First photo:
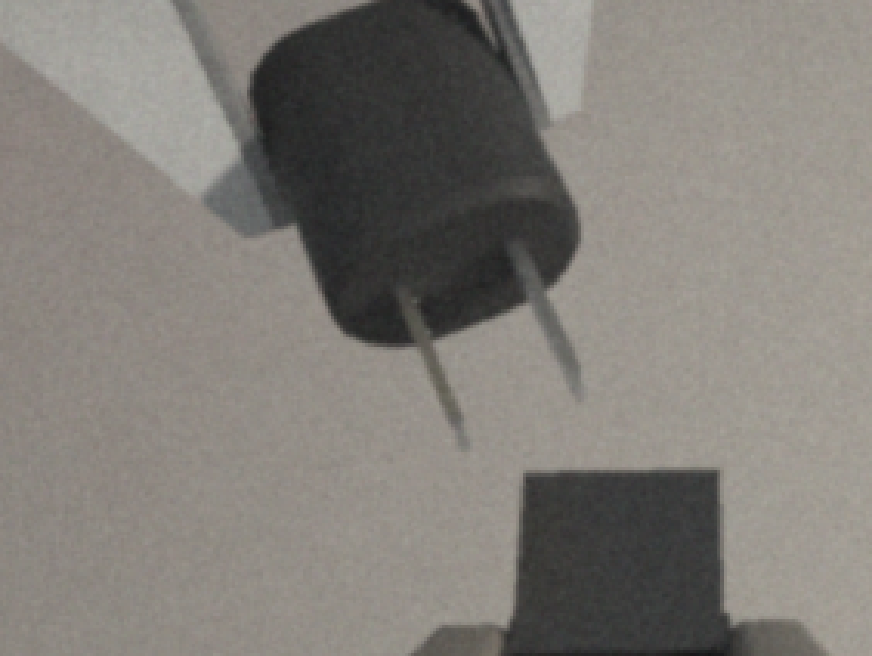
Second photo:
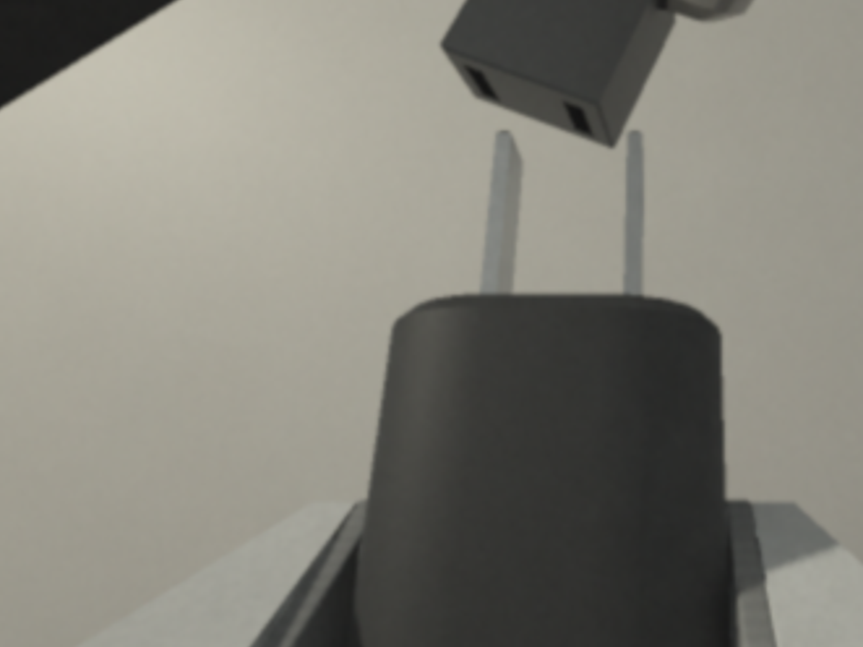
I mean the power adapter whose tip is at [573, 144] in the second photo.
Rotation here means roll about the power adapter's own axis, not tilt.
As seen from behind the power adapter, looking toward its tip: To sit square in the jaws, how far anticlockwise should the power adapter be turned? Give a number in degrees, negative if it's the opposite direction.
0
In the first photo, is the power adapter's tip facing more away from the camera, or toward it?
Toward
